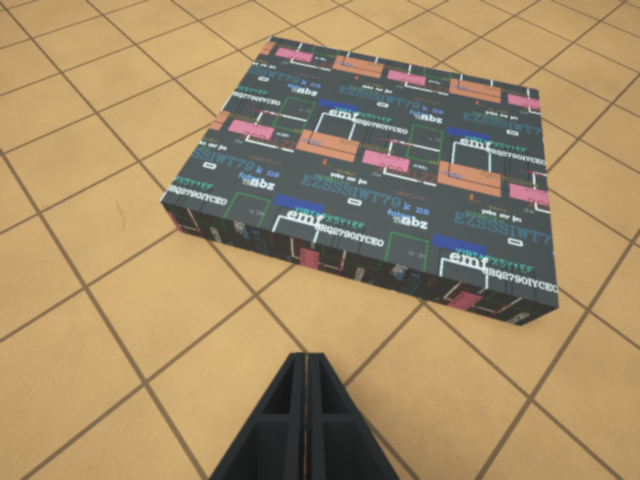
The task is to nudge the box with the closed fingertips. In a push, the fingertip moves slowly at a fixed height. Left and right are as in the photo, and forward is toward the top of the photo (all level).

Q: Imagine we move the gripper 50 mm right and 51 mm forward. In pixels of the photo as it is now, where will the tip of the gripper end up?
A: (437, 235)

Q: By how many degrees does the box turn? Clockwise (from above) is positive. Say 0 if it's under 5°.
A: -16

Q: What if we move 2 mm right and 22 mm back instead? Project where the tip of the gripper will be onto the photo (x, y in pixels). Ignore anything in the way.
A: (312, 457)

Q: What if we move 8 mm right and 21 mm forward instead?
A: (330, 306)
